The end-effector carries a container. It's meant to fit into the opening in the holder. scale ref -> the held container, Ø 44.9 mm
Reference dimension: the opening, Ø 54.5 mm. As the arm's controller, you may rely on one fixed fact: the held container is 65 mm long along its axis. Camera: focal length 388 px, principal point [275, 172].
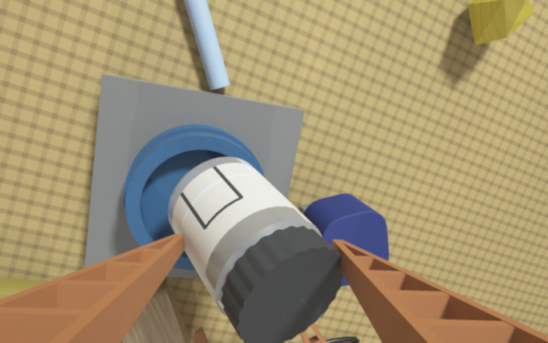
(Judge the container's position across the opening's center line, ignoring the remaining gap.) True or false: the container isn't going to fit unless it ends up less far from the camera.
False
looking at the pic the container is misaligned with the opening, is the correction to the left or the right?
to the left
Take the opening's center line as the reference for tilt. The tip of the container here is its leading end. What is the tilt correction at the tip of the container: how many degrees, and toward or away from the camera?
19.3° away from the camera
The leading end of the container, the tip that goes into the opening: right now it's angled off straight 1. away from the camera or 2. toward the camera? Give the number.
2
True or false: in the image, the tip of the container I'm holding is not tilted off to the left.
False
